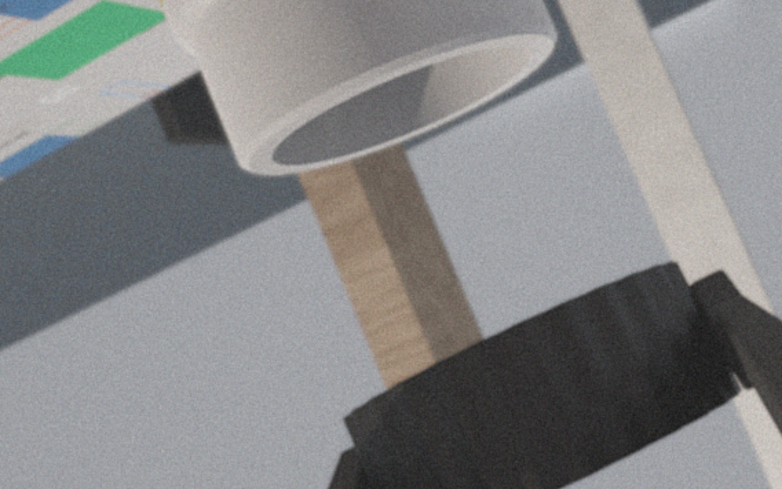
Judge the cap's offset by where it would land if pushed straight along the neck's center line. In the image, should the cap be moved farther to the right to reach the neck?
No
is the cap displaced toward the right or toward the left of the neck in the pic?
toward the right
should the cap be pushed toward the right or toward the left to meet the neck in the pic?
toward the left
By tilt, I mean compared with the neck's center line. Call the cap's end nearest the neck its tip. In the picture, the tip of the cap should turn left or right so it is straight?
right
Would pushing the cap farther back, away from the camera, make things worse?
Yes
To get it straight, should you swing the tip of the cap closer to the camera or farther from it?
closer
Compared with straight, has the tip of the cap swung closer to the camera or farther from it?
farther
